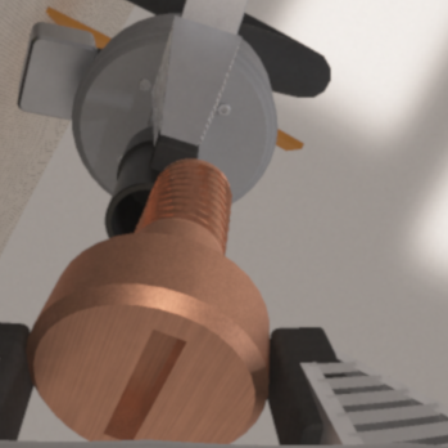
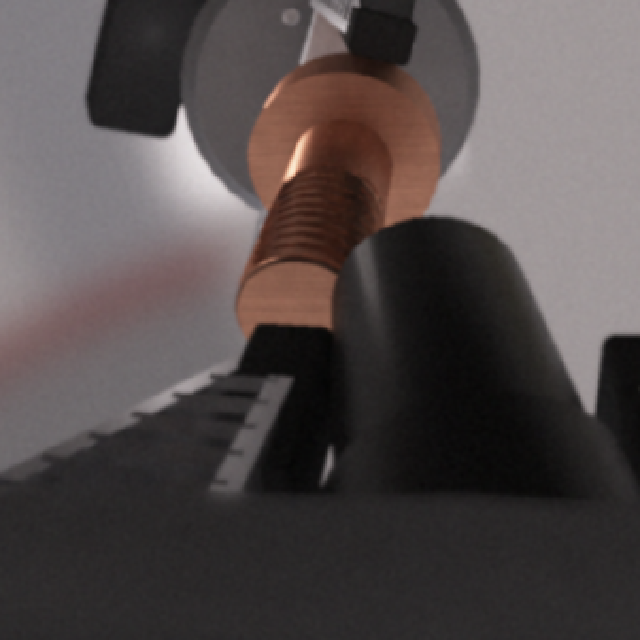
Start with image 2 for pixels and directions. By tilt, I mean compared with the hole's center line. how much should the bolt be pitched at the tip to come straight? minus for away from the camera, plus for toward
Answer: +4°
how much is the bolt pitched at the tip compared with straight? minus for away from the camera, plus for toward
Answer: -4°
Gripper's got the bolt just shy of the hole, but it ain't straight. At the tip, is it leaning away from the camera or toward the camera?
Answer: Away
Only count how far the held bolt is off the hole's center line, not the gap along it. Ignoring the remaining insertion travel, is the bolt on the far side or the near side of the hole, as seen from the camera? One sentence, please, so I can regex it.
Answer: It is on the far side.
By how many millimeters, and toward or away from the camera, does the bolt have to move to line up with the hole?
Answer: 7.5 mm toward the camera.
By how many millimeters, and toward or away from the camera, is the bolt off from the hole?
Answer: 7.5 mm away from the camera.
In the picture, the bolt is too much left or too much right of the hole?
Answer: Too much left
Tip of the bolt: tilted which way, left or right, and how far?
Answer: 7° to the left
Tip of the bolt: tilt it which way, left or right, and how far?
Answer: 7° to the right
